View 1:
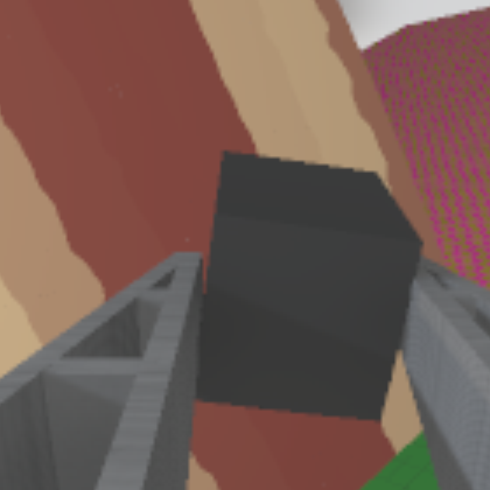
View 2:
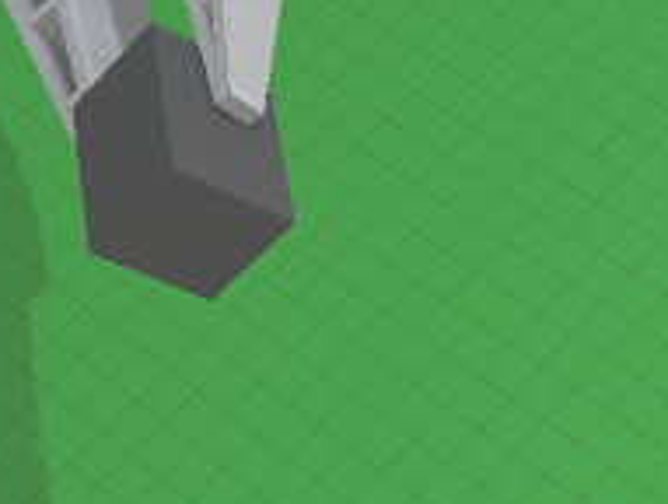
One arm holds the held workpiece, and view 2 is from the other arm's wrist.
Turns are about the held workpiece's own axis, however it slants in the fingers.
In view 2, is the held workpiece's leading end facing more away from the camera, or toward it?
toward
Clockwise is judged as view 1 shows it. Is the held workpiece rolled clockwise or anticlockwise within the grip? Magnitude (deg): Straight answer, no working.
clockwise, 7.9°
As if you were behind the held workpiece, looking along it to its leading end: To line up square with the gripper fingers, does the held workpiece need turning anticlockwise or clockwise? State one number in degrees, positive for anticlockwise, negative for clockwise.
7.9
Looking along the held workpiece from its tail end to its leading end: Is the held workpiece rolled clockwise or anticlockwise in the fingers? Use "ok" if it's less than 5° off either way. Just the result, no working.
clockwise
